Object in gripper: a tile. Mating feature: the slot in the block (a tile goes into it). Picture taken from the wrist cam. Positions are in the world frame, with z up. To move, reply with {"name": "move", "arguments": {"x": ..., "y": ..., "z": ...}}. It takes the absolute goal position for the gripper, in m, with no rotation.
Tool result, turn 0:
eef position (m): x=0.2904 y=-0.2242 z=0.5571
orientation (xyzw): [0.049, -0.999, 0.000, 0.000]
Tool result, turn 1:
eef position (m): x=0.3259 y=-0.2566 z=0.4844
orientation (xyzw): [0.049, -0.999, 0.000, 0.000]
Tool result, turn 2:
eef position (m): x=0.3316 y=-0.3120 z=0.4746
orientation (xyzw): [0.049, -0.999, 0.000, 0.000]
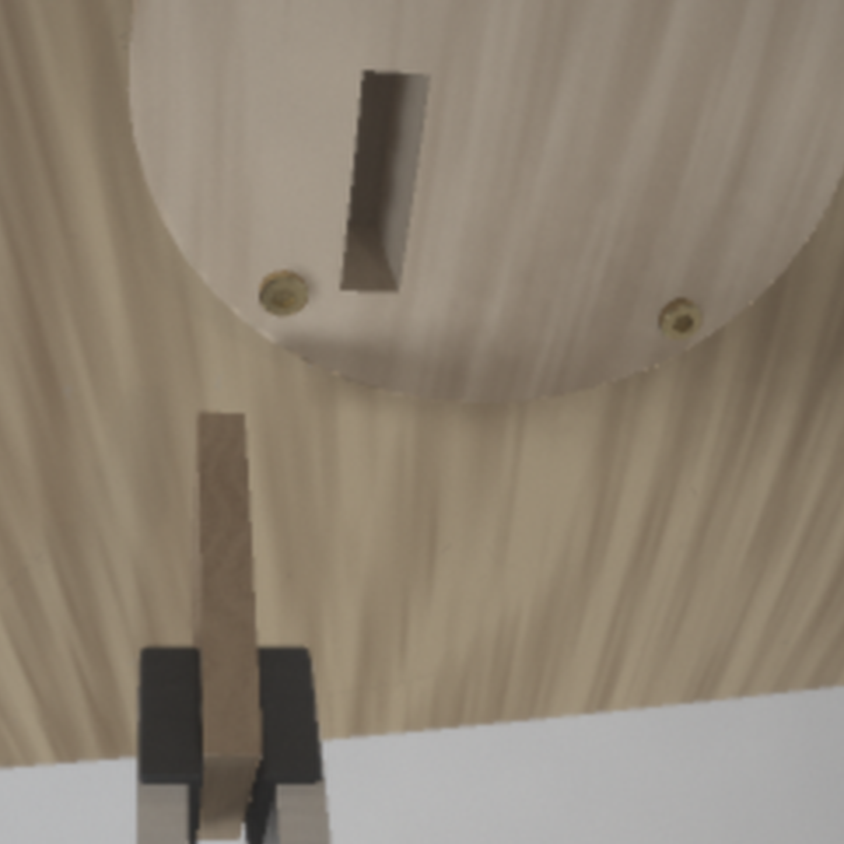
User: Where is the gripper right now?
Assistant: x=0.3316 y=-0.3120 z=0.4746
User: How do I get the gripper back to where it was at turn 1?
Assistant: {"name": "move", "arguments": {"x": 0.3259, "y": -0.2566, "z": 0.4844}}
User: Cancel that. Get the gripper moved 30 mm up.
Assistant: {"name": "move", "arguments": {"x": 0.3316, "y": -0.3120, "z": 0.5046}}
